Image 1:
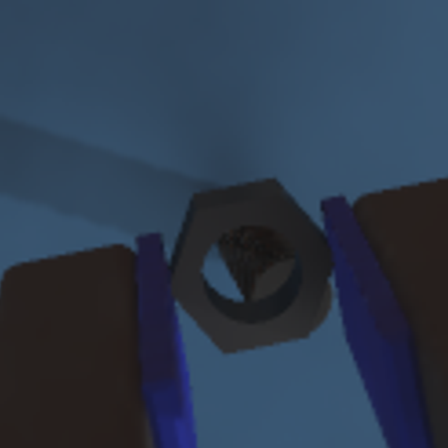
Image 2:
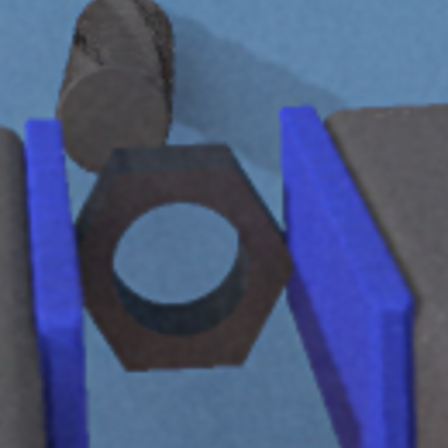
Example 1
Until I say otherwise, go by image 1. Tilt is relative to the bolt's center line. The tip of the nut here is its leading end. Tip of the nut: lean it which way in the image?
Left
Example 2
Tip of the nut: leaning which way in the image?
Right
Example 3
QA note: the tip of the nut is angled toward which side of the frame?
Right
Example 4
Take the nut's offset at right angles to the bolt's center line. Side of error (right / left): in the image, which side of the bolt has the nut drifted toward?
Left
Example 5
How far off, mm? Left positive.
3.8 mm
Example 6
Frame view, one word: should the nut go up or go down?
down
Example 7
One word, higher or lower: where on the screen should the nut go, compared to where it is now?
lower
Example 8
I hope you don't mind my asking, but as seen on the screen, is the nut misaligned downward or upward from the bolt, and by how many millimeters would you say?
Upward, 4.3 mm
